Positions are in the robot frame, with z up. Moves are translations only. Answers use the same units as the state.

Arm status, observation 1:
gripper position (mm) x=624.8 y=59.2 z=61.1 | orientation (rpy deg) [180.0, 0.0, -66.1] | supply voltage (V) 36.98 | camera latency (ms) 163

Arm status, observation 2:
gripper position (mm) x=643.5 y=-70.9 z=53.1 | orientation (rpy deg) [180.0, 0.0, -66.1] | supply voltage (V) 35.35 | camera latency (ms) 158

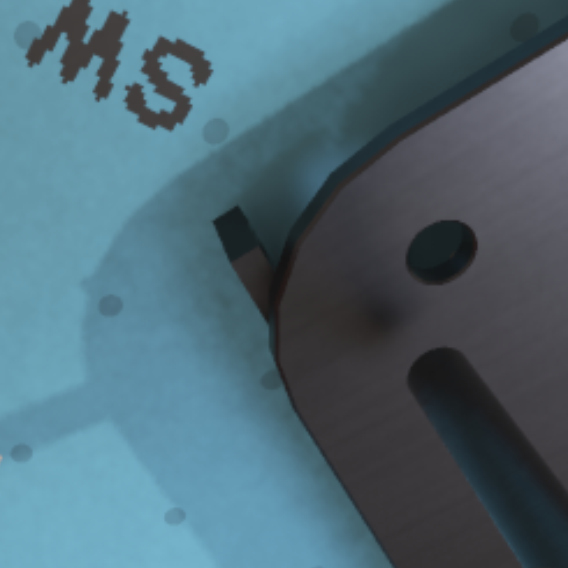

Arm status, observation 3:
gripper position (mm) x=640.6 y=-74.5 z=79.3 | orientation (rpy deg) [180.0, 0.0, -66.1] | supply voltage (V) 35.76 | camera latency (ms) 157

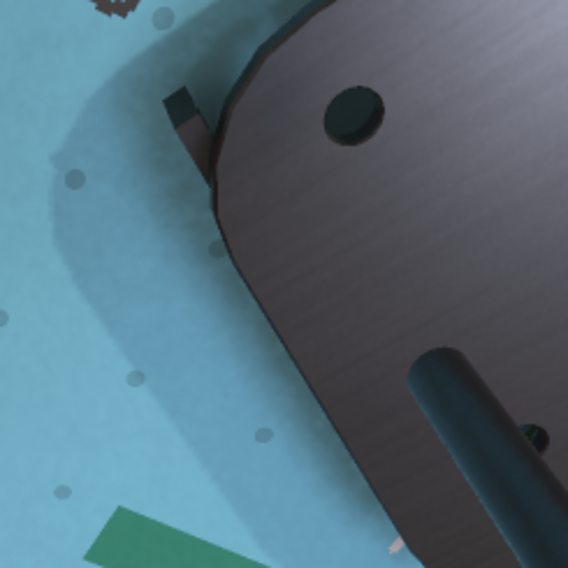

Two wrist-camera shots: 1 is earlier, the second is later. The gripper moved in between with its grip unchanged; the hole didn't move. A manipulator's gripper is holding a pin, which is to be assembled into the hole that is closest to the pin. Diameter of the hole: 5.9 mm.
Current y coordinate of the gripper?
-74.5

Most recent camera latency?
157 ms
